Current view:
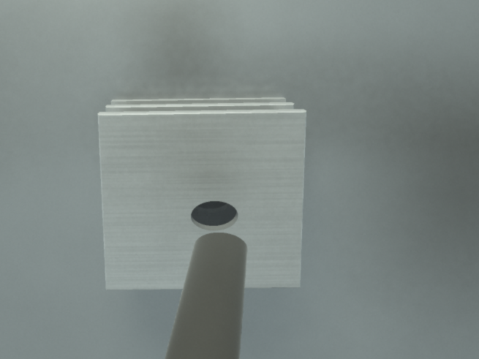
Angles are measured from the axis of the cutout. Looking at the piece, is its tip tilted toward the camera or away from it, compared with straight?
toward
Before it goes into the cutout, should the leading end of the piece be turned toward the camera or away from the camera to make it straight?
away
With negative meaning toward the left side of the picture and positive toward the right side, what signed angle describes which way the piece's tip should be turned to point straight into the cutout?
-9°
